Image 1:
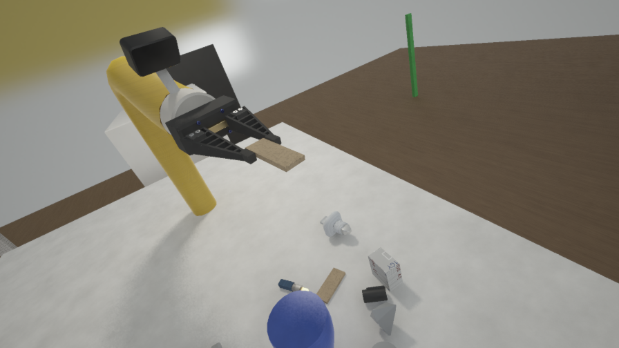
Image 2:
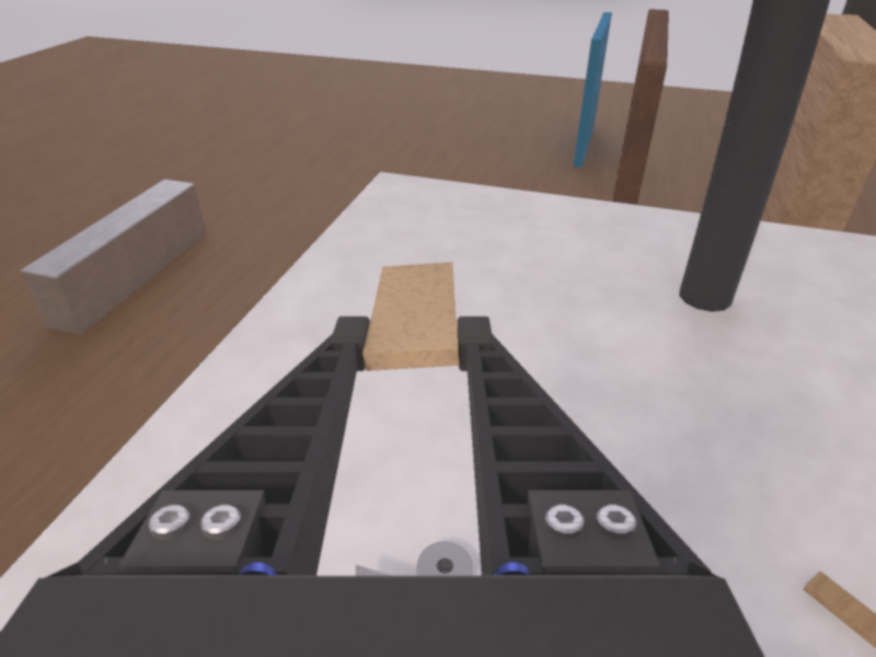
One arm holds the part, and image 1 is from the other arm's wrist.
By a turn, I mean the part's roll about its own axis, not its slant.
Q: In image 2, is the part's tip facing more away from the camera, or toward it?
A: away
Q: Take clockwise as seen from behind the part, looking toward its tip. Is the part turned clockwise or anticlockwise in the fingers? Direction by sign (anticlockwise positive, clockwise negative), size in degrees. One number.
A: 4
